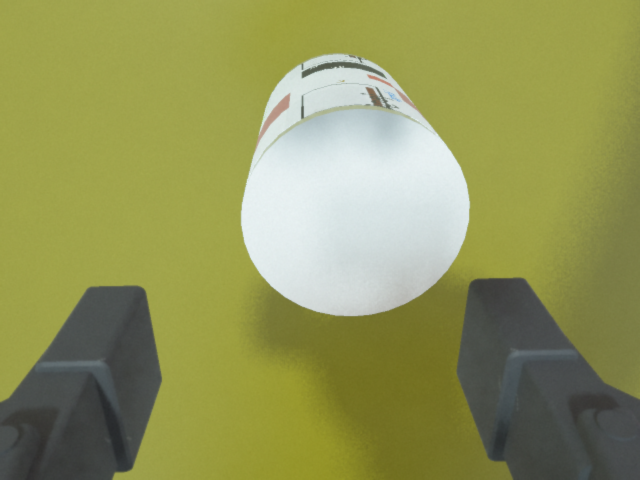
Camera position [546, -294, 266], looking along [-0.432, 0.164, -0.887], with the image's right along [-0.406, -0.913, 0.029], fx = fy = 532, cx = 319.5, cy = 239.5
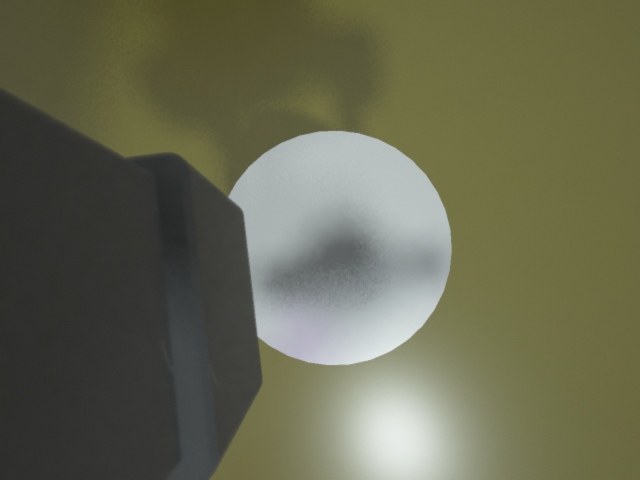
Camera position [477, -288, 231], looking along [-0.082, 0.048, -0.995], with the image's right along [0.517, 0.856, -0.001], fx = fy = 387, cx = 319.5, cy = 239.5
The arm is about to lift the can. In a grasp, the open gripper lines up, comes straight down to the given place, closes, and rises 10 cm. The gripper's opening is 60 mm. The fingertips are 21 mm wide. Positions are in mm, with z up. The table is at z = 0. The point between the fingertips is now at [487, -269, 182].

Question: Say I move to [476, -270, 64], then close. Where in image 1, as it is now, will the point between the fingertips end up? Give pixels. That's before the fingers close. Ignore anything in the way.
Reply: [319, 172]

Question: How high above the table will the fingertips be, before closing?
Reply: 64 mm

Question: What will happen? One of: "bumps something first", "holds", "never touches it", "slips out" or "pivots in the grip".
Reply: bumps something first

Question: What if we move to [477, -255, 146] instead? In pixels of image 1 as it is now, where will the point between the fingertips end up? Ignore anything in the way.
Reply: [278, 295]

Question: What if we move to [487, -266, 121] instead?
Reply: [298, 210]

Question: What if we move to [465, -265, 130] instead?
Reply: [327, 285]
